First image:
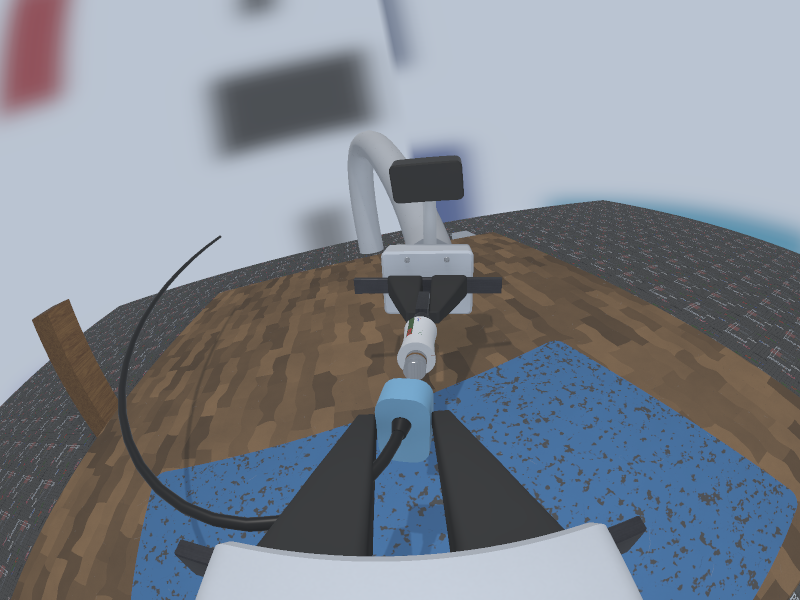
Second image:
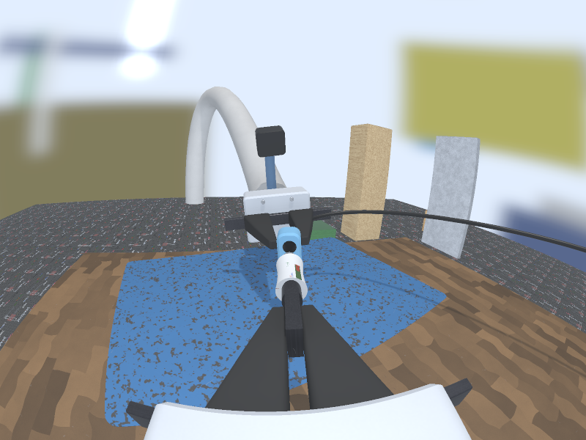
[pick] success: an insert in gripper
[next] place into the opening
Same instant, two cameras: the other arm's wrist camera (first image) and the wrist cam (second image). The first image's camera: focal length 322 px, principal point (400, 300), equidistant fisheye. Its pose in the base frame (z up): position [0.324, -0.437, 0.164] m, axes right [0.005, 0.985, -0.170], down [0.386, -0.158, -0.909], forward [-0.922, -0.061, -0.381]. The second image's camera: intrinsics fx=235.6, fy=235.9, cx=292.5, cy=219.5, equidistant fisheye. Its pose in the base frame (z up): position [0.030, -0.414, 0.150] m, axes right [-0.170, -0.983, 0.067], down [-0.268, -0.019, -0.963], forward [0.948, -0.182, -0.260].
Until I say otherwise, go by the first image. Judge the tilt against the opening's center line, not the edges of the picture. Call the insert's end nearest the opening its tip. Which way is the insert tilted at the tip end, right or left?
Right
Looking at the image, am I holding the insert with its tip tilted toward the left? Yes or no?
No
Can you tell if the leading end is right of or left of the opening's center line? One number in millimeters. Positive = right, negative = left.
-0.6
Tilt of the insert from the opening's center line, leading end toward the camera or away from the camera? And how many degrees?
1 degree away
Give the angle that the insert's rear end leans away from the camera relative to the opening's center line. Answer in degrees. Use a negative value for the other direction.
-1
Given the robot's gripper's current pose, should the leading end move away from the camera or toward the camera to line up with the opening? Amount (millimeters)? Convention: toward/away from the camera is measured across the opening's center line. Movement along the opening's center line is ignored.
1.1 mm away
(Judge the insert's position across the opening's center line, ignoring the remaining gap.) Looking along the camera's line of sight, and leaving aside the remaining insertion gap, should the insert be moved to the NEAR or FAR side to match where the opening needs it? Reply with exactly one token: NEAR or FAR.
FAR
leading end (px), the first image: (414, 371)
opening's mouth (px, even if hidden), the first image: (408, 400)
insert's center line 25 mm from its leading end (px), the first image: (418, 347)
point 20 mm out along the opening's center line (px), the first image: (414, 375)
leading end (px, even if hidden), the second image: (289, 258)
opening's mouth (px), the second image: (289, 247)
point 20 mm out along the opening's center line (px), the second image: (288, 258)
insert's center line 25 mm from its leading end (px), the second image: (290, 274)
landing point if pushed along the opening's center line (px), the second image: (289, 245)
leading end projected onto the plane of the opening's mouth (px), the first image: (407, 398)
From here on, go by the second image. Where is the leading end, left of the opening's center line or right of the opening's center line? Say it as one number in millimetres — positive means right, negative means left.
+0.2
